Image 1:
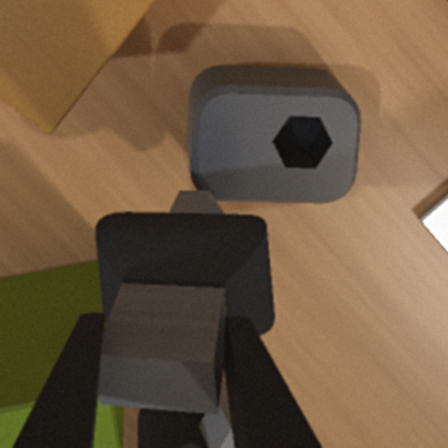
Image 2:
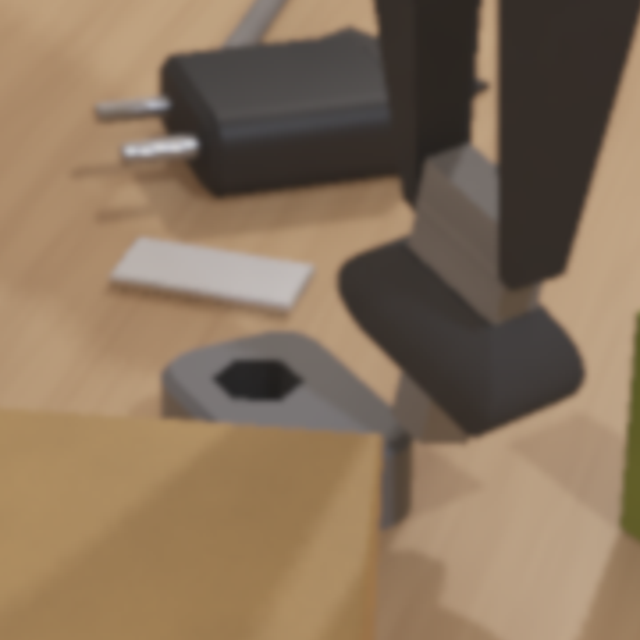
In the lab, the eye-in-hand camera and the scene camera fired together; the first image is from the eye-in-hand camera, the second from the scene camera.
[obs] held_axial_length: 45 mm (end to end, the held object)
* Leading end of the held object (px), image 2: (436, 416)

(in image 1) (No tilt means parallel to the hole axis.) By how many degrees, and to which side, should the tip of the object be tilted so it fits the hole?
14° to the left

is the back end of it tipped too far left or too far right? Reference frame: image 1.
left
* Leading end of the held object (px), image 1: (197, 215)
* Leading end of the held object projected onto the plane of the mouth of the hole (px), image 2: (436, 427)
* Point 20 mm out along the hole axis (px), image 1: (328, 190)
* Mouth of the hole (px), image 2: (257, 380)

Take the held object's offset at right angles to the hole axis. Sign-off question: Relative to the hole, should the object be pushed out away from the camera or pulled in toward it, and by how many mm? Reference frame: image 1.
In toward the camera, 7 mm

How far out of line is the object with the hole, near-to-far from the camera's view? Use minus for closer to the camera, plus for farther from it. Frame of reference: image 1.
+7 mm
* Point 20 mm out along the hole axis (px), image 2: (260, 268)

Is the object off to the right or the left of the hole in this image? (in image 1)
The left
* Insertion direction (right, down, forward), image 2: [0.00, 0.92, 0.40]
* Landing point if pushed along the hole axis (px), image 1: (196, 210)

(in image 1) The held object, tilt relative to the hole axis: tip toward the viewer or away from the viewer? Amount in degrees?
5° away

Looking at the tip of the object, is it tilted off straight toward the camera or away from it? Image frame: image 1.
Away
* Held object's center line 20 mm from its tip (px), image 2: (460, 320)
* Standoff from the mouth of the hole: 2 mm
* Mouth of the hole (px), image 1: (302, 142)

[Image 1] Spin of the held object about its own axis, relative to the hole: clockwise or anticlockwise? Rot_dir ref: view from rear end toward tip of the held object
Anticlockwise

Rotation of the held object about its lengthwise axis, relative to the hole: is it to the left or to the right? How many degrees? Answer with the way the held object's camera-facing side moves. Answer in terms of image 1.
9° left

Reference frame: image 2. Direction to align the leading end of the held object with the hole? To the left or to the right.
Left

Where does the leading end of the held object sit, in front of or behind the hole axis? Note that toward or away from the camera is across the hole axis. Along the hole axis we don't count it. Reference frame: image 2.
In front

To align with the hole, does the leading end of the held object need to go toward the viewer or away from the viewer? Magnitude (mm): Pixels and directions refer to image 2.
12 mm away
